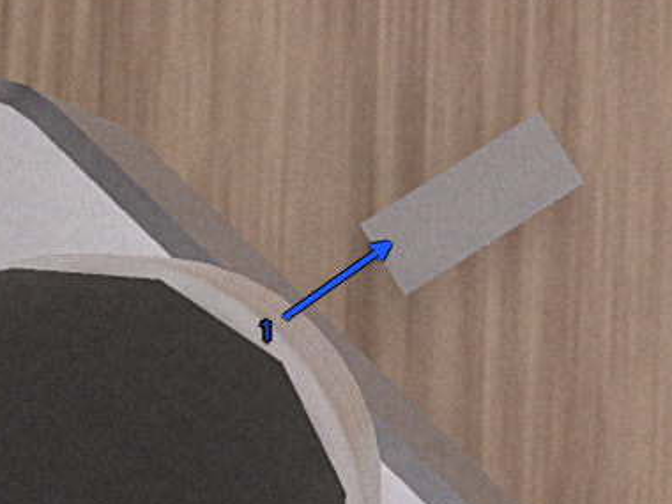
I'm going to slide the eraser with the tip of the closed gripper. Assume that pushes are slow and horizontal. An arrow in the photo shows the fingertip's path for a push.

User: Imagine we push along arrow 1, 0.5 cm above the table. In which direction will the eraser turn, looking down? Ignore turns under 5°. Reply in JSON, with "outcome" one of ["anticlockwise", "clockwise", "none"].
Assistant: {"outcome": "none"}
